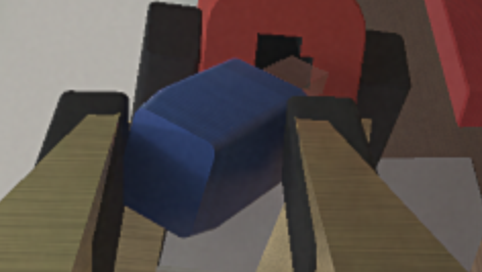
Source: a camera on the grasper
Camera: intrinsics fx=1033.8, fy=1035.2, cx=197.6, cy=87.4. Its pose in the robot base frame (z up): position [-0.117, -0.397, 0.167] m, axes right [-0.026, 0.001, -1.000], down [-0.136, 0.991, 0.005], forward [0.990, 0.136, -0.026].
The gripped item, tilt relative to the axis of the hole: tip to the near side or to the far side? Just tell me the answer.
Far side
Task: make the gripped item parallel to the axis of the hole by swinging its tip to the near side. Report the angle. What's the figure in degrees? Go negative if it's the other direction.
14
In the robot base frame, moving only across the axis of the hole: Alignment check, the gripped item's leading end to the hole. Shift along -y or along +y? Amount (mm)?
1.7 mm -y
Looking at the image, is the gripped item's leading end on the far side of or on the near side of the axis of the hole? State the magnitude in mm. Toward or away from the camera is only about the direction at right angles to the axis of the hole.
2.5 mm to the far side
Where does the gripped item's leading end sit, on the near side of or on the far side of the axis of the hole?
Far side
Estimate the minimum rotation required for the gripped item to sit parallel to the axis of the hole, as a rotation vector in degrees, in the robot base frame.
[-7, -30, -5]
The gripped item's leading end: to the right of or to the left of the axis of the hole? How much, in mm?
2.7 mm right
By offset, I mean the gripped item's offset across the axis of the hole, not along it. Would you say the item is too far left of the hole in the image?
No
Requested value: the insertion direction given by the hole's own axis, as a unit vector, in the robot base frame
[0.97, -0.24, -0.02]
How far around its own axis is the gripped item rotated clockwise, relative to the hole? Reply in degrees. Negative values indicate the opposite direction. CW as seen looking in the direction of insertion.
11
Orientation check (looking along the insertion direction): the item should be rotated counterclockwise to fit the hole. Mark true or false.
True
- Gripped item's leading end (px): (299, 96)
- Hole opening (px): (275, 70)
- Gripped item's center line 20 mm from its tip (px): (239, 130)
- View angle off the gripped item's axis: 29°
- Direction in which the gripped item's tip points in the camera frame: [0.50, -0.23, 0.83]
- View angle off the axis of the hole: 21°
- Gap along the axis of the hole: 7.2 mm
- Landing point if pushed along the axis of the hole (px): (295, 80)
